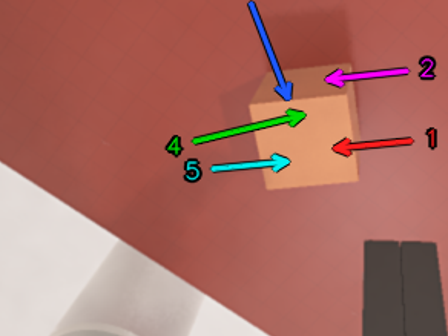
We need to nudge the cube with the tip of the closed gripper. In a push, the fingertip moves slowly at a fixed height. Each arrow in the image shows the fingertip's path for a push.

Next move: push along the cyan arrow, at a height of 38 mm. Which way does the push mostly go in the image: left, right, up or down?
right

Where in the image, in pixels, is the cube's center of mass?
(310, 123)

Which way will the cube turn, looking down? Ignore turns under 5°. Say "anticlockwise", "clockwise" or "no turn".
anticlockwise
